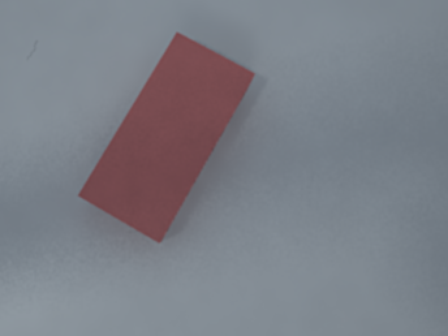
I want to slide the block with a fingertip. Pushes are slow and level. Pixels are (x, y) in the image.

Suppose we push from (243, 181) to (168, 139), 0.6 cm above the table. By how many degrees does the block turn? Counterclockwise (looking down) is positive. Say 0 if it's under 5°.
0
